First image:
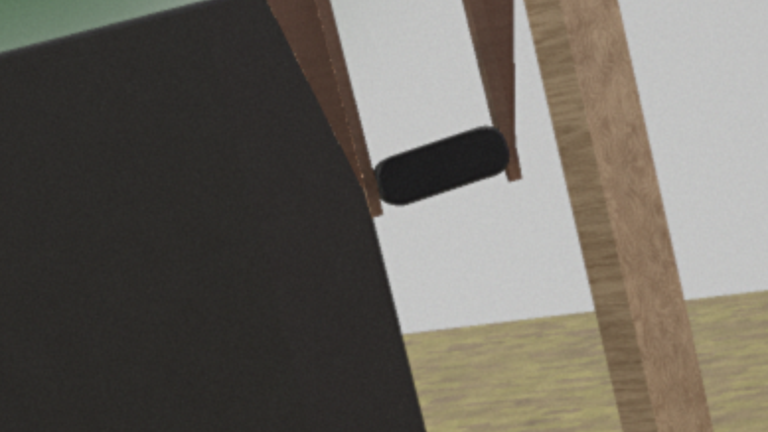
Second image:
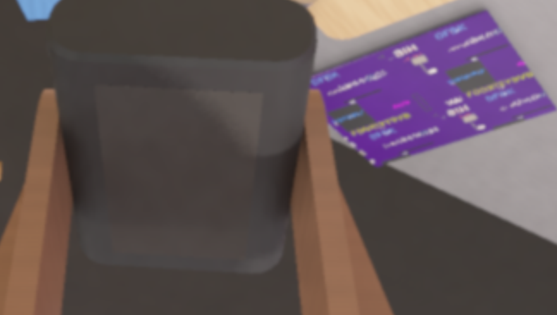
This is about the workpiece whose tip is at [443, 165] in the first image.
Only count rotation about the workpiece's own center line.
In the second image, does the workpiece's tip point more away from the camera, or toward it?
Away
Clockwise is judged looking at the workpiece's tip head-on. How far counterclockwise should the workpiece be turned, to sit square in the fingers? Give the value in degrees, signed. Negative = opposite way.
-3.6
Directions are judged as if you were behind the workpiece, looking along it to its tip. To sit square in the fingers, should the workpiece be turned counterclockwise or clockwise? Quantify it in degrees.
Counterclockwise, 3.6°
